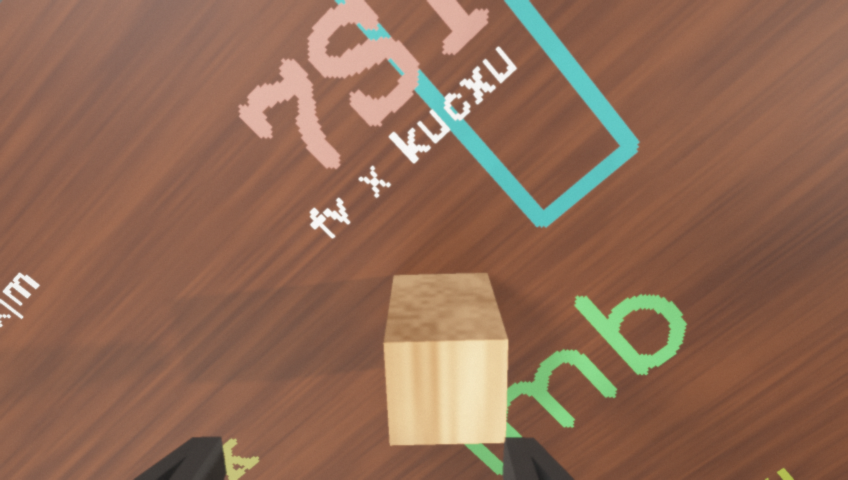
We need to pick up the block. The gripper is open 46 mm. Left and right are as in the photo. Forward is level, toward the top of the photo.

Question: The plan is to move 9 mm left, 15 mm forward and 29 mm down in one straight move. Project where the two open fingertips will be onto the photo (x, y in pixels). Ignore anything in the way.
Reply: (223, 298) and (443, 298)

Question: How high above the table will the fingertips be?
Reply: 21 mm

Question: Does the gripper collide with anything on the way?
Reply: Yes
